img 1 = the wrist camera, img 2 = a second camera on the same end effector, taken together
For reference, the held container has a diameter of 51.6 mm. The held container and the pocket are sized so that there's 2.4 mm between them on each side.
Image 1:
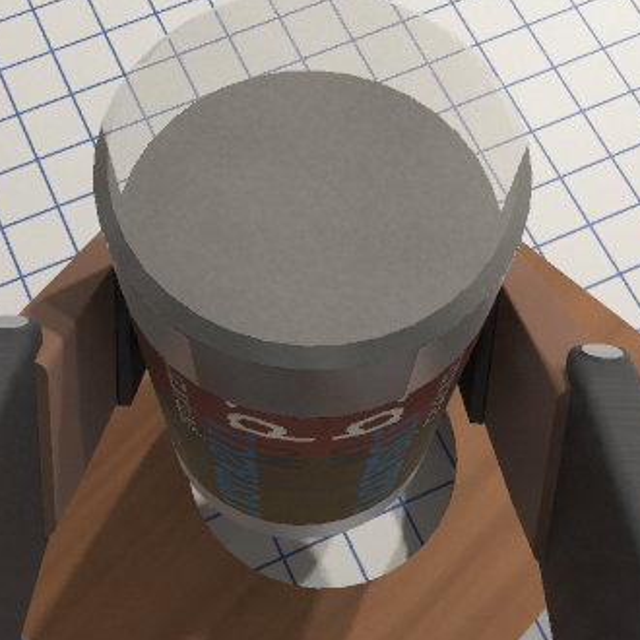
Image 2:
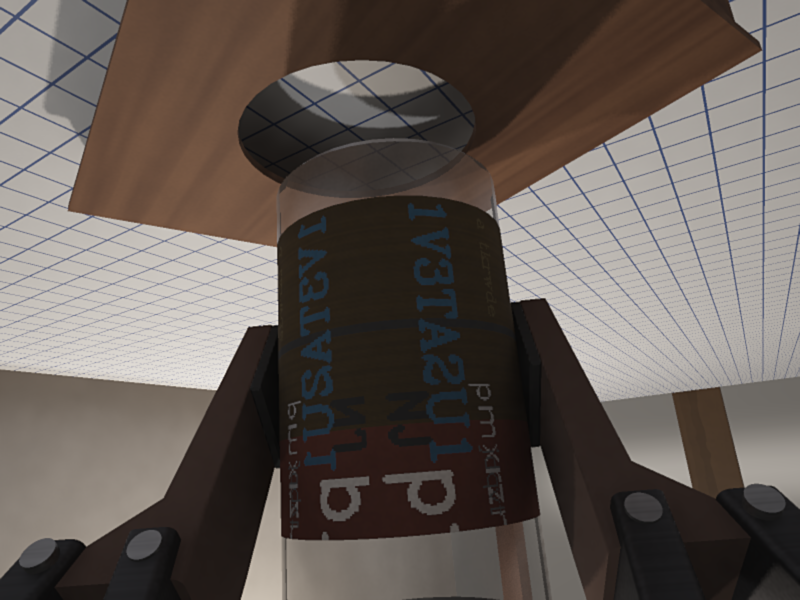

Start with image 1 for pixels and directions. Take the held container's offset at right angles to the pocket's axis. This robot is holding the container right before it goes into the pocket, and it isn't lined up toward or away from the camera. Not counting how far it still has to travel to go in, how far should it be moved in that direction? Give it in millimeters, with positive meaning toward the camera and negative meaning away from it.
+4 mm

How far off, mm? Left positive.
5 mm

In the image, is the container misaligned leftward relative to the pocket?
Yes

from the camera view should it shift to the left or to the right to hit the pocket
to the right
